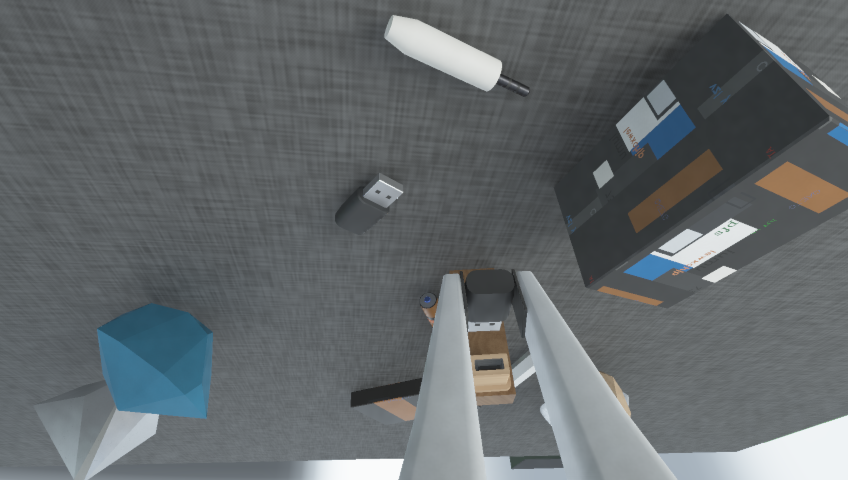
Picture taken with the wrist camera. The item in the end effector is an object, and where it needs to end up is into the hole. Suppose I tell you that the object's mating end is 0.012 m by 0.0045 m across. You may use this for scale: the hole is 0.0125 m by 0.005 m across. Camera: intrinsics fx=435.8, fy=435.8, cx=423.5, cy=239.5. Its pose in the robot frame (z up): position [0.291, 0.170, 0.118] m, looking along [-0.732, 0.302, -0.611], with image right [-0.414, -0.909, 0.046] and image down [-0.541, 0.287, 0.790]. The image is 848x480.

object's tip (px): (483, 325)
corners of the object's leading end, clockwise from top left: (466, 320), (498, 319), (499, 330), (467, 331)
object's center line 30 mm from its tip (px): (489, 283)
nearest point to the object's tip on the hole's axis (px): (496, 330)
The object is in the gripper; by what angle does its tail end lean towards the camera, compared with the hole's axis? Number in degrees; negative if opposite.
1
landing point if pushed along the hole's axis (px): (477, 359)
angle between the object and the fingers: 68 degrees
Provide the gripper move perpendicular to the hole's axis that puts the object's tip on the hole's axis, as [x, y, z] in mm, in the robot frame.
[-1.8, -4.3, 2.4]
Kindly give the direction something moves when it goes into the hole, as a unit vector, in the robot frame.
[-0.93, 0.38, 0.00]
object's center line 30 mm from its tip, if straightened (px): (489, 283)
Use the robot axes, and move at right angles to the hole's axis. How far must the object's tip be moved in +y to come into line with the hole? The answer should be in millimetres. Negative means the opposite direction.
-4.3
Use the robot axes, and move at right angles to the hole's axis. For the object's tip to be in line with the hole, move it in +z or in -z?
+z
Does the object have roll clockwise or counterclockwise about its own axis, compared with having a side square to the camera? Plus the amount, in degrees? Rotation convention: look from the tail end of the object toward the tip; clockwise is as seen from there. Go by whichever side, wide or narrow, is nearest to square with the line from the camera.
counterclockwise, 14 degrees
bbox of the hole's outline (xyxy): [474, 358, 504, 370]
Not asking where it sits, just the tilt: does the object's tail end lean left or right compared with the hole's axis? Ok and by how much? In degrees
0 degrees
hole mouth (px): (489, 364)
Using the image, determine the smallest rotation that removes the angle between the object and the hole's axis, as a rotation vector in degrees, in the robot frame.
[0, 1, 0]
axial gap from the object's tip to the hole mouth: 32.5 mm
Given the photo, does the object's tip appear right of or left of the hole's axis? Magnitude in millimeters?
left, 5.1 mm
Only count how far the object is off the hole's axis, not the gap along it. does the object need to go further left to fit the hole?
no
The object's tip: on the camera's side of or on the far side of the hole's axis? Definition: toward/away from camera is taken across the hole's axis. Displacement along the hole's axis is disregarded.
far side
